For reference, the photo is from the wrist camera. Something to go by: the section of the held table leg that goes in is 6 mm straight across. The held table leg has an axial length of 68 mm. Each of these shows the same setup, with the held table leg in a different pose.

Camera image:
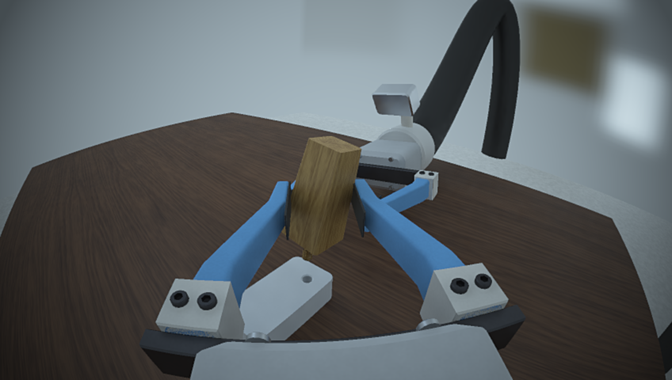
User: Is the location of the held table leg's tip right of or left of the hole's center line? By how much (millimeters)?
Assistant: 0 mm
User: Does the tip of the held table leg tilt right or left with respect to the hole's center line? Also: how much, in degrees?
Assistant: 11° left

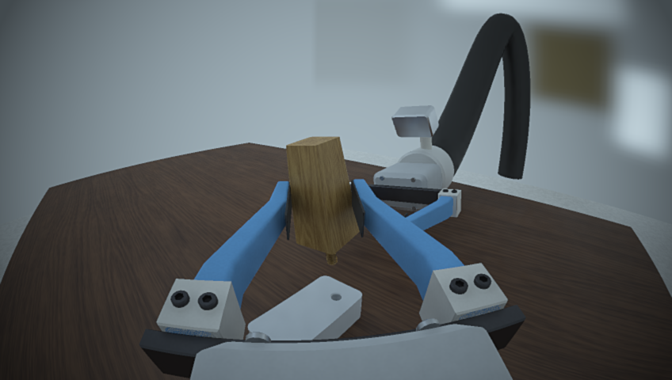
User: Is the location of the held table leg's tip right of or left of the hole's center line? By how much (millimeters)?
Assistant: 3 mm left
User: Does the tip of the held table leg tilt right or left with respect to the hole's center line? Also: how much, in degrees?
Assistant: 8° right

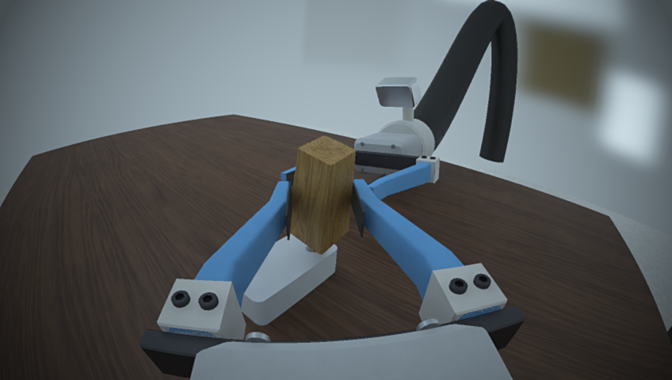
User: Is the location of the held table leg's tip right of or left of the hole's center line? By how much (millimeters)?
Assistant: 3 mm right
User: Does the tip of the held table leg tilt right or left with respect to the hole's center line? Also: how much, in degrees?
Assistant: 2° left

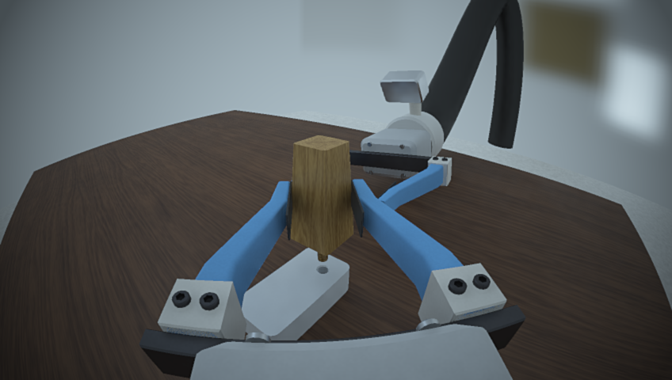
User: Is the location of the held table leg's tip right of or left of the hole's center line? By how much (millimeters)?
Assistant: 0 mm
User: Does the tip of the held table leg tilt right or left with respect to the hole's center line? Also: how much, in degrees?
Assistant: 0°

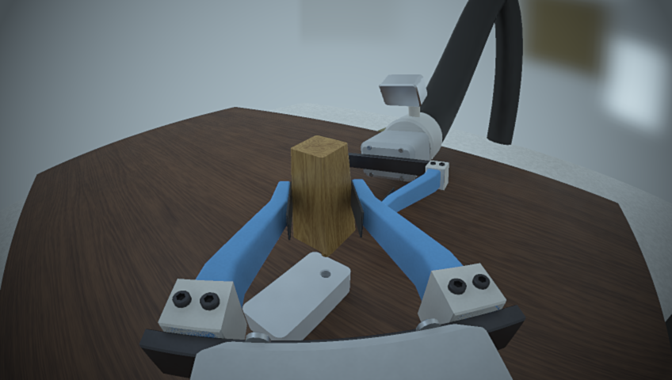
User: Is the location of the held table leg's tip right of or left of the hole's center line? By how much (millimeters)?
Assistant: 1 mm right
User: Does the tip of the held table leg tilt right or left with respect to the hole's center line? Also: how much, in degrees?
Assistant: 2° right

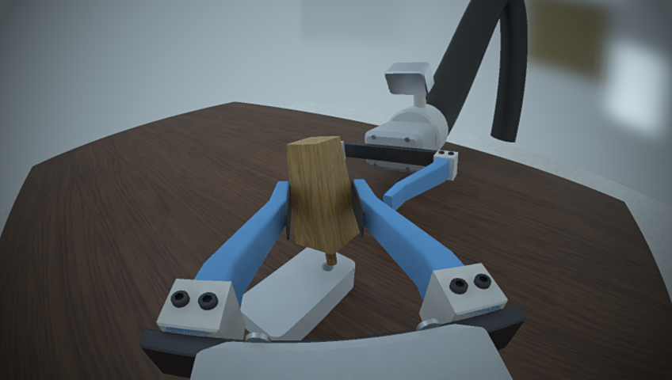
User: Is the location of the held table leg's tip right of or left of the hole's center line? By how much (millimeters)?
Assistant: 2 mm right
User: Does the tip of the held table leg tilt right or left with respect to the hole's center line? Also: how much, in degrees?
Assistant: 8° right
